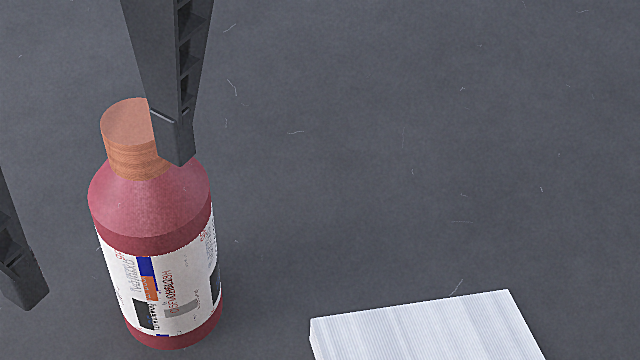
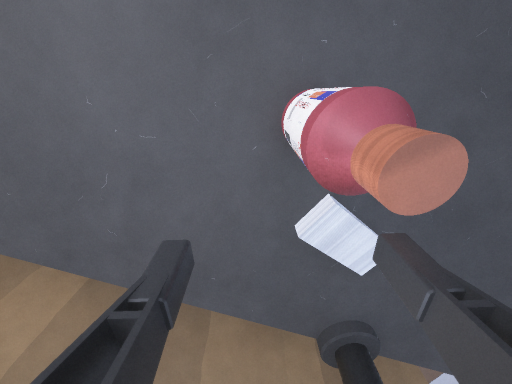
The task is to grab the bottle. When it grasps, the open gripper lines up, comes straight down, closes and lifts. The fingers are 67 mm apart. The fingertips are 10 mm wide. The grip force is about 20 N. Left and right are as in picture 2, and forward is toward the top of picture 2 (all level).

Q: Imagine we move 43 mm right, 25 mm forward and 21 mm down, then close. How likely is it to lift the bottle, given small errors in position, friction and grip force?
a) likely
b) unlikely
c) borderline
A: a
